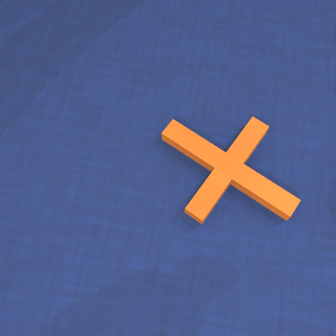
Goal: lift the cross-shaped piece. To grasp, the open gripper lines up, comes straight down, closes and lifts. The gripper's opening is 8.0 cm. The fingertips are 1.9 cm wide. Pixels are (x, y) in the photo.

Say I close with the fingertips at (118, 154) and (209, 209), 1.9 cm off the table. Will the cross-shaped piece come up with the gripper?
No.
